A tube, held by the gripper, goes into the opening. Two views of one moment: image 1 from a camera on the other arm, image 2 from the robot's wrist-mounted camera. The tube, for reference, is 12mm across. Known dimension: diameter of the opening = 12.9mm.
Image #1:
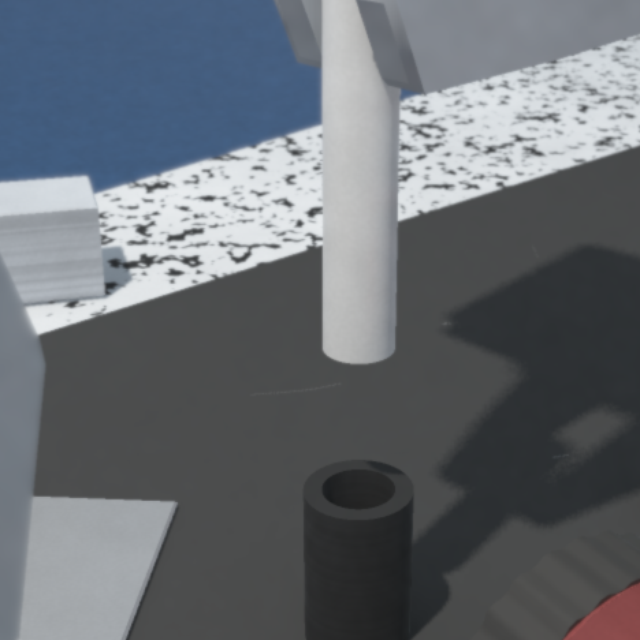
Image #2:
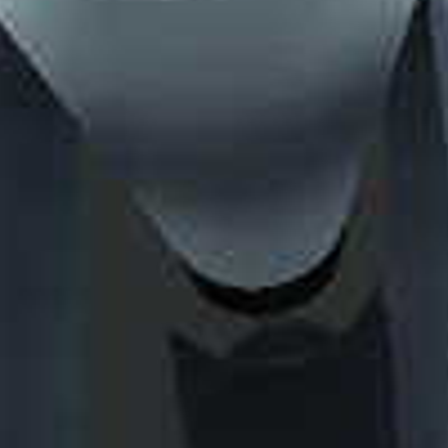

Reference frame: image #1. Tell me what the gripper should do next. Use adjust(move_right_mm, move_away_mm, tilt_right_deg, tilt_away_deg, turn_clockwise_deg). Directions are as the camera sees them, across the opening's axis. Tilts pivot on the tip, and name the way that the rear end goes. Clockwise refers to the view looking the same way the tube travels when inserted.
adjust(0.1, 0.1, 0, 0, 0)
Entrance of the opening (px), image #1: [358, 488]
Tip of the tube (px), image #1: [358, 347]
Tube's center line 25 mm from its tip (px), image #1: [360, 206]
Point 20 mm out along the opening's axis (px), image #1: [359, 387]
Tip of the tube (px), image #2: [252, 189]
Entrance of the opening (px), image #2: [259, 230]
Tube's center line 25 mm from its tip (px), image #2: [243, 138]
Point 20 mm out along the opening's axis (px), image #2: [254, 204]
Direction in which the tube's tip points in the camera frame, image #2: [0.01, 0.24, 0.97]
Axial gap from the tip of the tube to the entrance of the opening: 27.5 mm
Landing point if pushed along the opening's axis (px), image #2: [259, 227]
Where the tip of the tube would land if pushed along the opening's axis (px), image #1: [357, 489]
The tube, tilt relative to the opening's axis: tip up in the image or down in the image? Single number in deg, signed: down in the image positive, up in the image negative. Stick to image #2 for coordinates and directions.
-0.1
